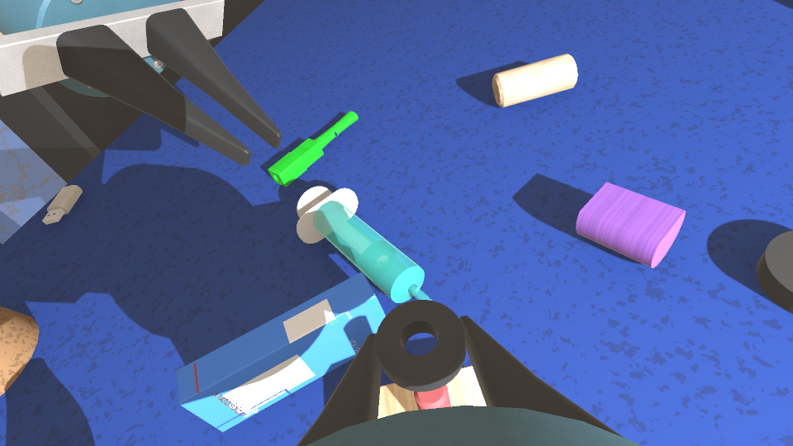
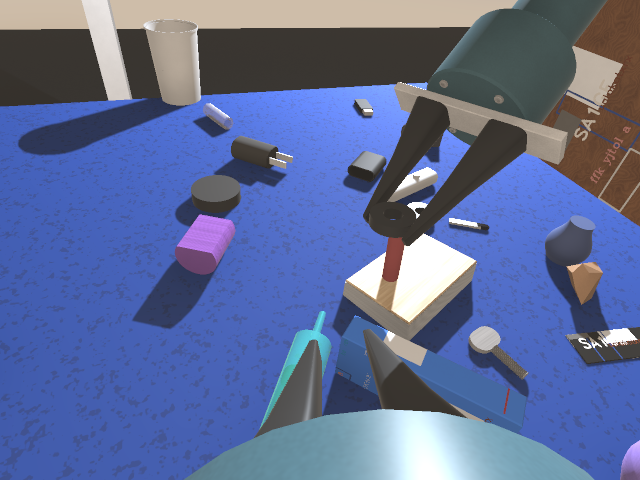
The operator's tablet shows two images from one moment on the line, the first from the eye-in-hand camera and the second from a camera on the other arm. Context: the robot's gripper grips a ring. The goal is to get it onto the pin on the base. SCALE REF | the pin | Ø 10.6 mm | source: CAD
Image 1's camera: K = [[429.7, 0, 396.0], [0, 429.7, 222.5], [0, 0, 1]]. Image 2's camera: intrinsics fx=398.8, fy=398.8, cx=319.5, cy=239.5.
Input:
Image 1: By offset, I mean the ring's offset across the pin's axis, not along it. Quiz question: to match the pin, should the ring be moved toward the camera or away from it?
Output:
Toward it
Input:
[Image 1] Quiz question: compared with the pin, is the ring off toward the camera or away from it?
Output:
Away from it
